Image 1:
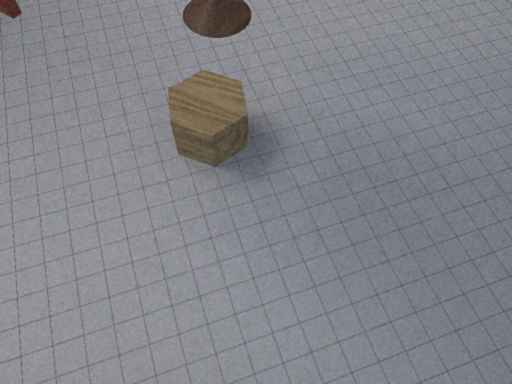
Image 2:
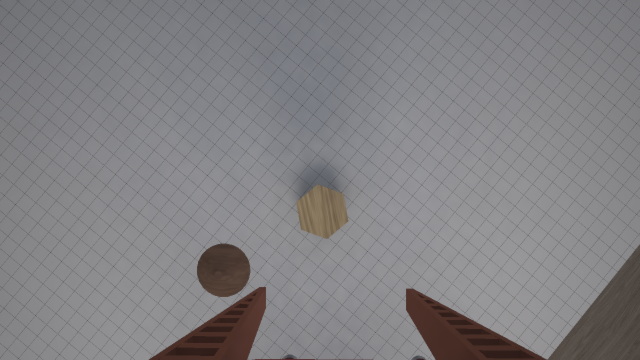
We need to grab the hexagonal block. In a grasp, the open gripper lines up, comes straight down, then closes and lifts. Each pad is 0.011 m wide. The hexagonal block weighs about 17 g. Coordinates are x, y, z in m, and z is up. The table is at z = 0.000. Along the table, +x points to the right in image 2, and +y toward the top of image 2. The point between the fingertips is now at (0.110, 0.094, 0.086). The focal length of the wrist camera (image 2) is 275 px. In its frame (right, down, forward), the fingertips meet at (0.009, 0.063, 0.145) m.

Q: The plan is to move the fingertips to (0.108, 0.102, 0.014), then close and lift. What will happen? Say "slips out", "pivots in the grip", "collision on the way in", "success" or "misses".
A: misses
